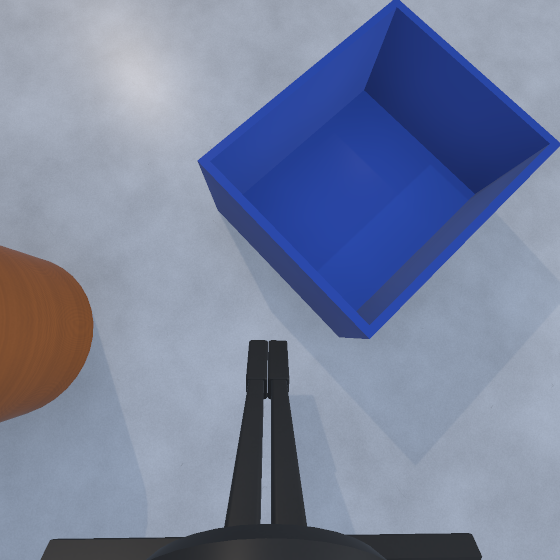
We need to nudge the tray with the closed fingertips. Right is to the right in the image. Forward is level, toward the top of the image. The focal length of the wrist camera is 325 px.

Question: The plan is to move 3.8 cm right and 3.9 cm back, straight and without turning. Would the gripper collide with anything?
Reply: No

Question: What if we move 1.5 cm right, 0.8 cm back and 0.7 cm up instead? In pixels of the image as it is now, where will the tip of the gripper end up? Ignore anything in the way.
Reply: [298, 368]
